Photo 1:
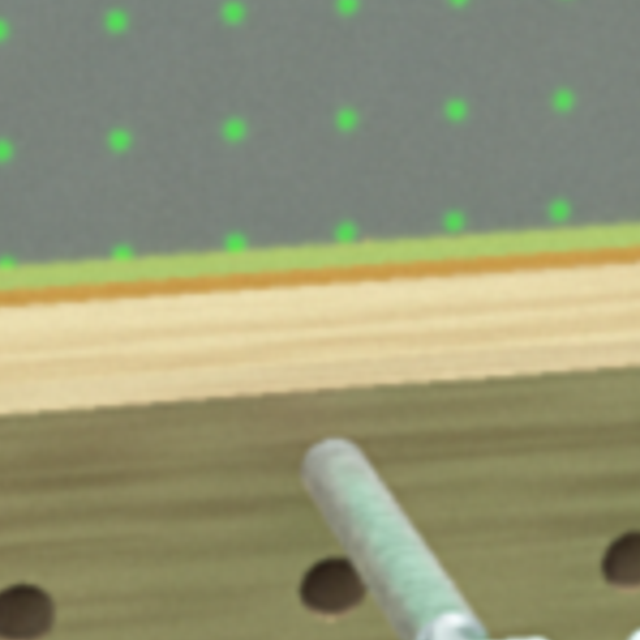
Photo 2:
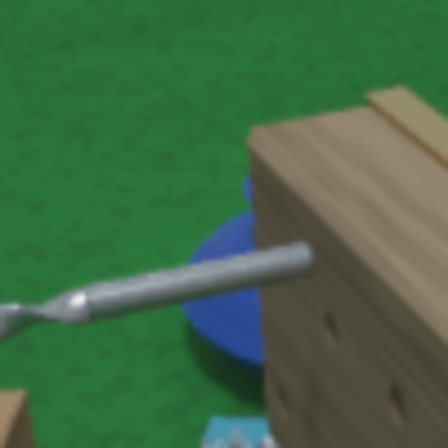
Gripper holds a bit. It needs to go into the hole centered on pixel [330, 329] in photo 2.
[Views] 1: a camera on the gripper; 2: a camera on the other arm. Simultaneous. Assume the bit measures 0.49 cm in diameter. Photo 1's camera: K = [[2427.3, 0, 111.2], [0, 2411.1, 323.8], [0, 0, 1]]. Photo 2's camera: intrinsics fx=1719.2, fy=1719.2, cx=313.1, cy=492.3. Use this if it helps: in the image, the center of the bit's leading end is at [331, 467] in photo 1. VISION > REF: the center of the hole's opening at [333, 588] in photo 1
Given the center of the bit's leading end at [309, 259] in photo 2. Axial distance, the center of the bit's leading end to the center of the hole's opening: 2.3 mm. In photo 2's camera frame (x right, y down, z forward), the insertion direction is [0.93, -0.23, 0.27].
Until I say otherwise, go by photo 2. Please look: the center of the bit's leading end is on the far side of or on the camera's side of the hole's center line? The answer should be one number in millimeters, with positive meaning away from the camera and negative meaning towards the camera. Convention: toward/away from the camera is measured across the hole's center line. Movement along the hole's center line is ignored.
-4.4
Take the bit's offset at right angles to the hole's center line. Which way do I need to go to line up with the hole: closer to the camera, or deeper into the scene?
Deeper into the scene.
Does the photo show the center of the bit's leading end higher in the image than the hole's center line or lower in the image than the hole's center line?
Higher
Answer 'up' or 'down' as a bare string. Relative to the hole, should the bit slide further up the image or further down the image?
down
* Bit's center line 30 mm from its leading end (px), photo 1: [442, 635]
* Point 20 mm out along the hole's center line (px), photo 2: [198, 358]
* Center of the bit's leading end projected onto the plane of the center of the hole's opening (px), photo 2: [325, 256]
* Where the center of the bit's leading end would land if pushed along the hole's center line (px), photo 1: [324, 456]
